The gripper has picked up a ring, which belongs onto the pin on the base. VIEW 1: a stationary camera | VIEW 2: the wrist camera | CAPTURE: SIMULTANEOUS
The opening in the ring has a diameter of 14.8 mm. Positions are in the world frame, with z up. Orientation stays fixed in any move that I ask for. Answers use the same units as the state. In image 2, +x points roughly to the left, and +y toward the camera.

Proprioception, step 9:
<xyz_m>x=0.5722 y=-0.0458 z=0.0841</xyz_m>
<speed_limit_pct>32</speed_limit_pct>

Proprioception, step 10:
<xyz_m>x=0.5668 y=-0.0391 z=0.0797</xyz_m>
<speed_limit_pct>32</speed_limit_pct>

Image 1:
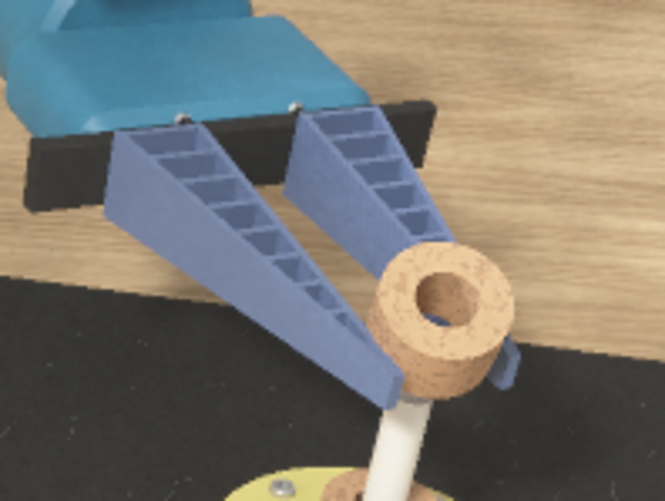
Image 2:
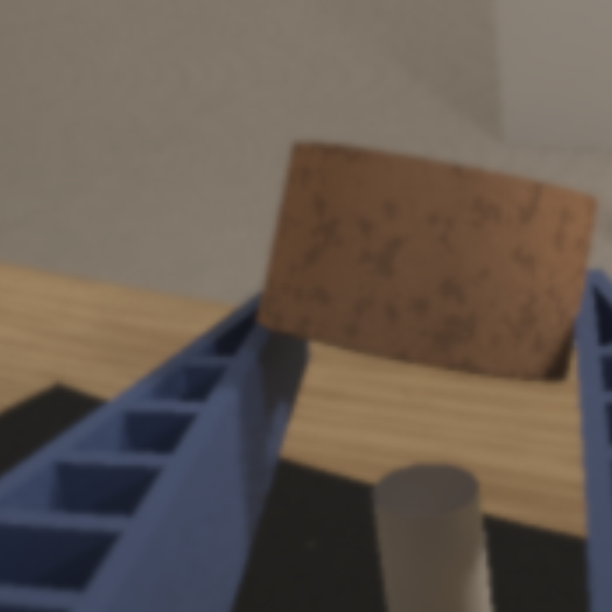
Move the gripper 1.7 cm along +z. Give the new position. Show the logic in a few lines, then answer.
Now at x=0.5668 y=-0.0391 z=0.0797
Move by x=0.0000 y=0.0000 z=0.0170
x: 0.5668 + 0.0000 = 0.5668
y: -0.0391 + 0.0000 = -0.0391
z: 0.0797 + 0.0170 = 0.0967
Answer: x=0.5668 y=-0.0391 z=0.0967
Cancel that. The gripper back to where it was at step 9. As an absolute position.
x=0.5722 y=-0.0458 z=0.0841
